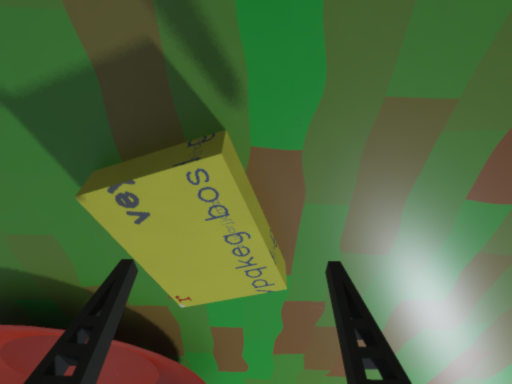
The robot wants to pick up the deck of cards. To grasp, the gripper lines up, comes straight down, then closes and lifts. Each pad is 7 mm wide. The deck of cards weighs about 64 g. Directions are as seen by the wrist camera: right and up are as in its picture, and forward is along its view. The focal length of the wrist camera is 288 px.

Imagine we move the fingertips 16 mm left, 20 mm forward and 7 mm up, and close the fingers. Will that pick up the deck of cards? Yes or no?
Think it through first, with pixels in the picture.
Open fingertips: [118, 238] and [279, 239]
Their height above the table: 11 mm
Way in: clear.
The fingers overlap it by 6 mm from their tips.
Width at the pads: 64 mm
Once gripped, the pads press on it about 20° from head-on.
Weight: about 64 g
Center of mass: [199, 235], 1 mm horizontally from the middle of where it's gripped
The pads can hold that.
Answer: Yes
